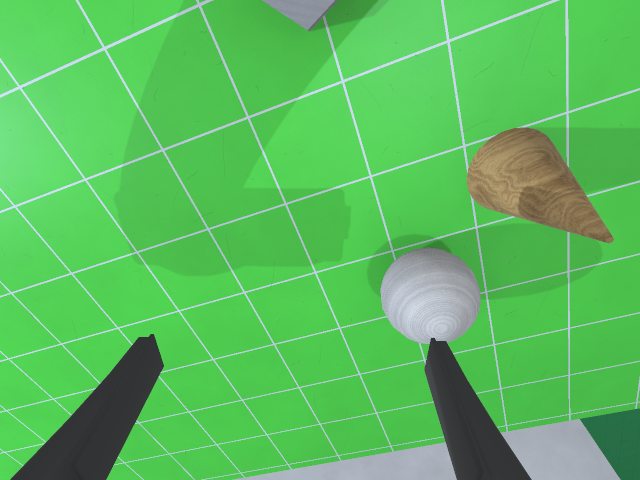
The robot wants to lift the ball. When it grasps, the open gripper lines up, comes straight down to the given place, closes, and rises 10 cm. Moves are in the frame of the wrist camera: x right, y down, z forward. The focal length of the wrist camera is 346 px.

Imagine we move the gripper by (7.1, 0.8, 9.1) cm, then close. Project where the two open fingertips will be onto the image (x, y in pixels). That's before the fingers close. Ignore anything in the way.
(357, 313) and (502, 315)

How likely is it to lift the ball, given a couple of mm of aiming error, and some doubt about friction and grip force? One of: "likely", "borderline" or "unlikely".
likely
